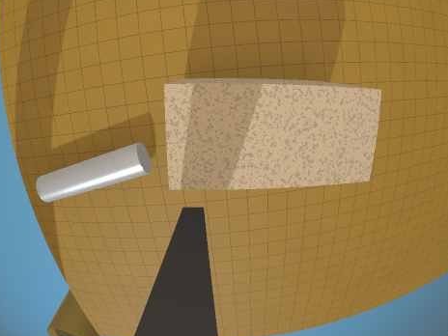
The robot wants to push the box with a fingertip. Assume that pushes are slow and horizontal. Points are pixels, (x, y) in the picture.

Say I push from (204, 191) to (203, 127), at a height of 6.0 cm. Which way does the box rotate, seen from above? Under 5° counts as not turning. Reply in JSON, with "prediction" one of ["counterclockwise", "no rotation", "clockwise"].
{"prediction": "clockwise"}
